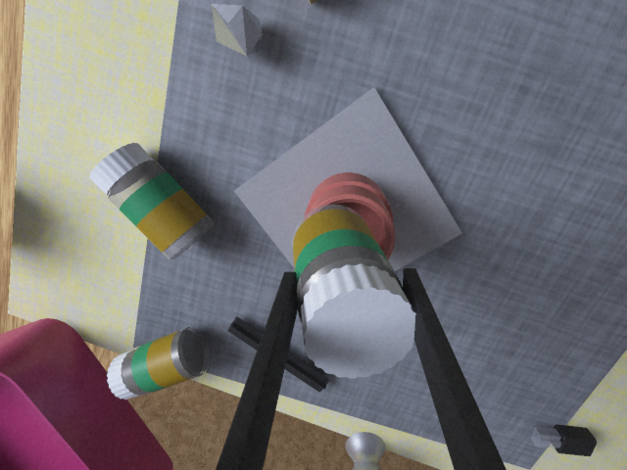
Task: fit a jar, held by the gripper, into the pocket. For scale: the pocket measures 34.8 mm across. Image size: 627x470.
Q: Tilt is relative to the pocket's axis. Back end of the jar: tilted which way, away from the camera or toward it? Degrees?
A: Away from the camera, 5°

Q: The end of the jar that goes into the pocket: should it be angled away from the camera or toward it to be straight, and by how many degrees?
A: Away from the camera, 5°

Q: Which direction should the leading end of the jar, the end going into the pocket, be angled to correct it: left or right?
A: right

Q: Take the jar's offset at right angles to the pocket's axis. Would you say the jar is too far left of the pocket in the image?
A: Yes

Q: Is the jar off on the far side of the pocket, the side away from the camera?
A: No
